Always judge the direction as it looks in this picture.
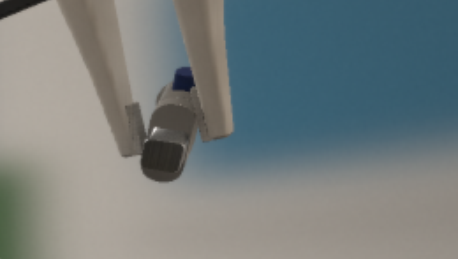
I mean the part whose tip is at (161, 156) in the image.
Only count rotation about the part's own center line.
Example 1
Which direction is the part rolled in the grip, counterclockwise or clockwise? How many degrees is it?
Clockwise, 26°
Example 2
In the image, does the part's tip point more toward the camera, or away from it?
Toward
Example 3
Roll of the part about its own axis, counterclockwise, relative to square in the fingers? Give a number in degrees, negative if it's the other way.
-26
